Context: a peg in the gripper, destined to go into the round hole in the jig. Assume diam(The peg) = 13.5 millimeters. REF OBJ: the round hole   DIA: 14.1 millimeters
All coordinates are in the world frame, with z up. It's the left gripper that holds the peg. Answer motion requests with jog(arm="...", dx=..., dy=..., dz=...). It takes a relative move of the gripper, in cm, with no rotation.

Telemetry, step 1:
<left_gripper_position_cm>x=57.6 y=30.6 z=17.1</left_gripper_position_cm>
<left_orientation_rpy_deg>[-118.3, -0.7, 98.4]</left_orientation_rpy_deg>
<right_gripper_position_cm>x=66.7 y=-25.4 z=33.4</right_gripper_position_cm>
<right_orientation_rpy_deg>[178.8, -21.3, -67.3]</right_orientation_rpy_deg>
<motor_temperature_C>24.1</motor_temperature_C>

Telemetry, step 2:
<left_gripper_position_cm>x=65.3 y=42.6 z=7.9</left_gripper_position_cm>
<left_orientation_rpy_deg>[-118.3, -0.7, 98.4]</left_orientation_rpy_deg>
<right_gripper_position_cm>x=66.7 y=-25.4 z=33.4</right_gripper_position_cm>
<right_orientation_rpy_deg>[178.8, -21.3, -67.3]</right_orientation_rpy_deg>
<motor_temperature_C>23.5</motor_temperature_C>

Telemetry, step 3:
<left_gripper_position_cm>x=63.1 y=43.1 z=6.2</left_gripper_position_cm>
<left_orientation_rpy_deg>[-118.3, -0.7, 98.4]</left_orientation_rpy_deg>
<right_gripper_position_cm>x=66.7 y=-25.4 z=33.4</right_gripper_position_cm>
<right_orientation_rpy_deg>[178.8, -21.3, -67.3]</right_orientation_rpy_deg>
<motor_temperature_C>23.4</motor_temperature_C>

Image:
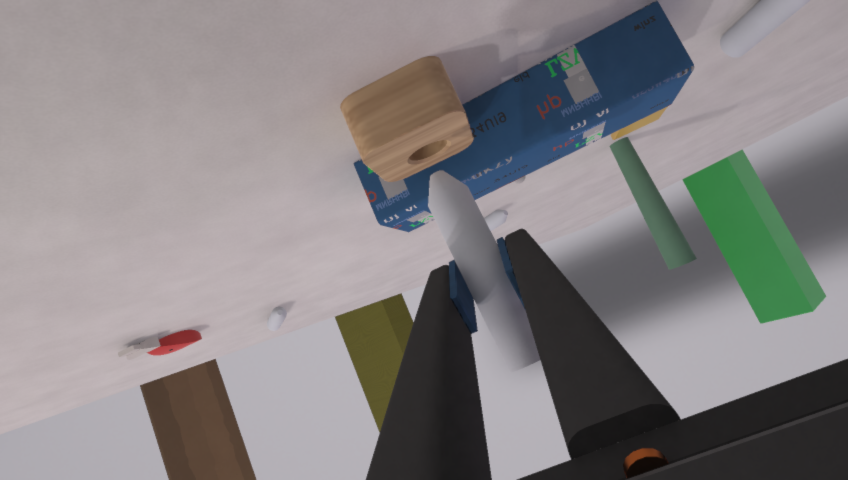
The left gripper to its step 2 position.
jog(arm="left", dx=2.2, dy=-0.5, dz=1.7)
